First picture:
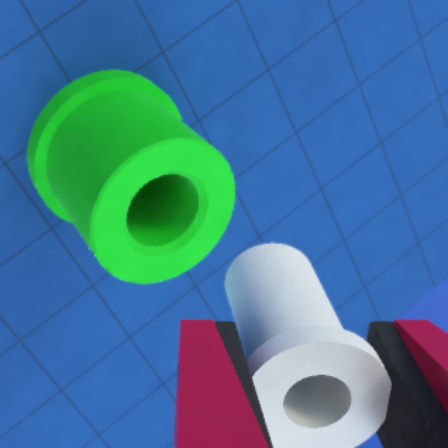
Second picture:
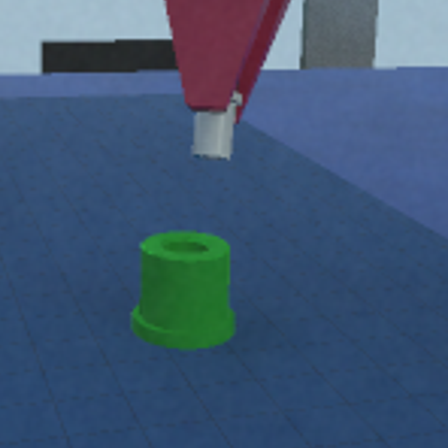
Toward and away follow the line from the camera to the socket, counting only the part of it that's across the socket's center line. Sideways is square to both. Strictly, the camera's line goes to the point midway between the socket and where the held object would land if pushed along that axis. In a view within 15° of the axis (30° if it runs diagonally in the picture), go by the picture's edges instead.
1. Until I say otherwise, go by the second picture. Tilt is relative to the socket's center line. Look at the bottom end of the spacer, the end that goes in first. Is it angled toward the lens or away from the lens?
toward

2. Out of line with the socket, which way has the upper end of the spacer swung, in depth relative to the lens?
Away from the lens

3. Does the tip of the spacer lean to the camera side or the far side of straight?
It leans to the camera side, by 20.8°.

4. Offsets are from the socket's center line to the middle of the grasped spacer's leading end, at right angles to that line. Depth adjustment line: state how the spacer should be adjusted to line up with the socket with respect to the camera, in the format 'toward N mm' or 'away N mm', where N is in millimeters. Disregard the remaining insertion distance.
away 1.0 mm

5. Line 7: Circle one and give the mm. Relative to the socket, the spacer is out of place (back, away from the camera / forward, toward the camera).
Forward, toward the camera, 1.0 mm

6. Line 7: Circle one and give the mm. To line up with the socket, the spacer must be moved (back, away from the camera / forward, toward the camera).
Back, away from the camera, 1.0 mm

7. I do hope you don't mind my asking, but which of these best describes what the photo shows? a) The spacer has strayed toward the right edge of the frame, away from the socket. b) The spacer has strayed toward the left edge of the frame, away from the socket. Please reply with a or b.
a

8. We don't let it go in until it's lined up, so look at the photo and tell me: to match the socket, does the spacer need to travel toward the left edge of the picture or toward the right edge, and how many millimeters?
Toward the left edge, 5.9 mm

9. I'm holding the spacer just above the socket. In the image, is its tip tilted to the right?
No

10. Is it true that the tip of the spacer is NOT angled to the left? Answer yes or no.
no
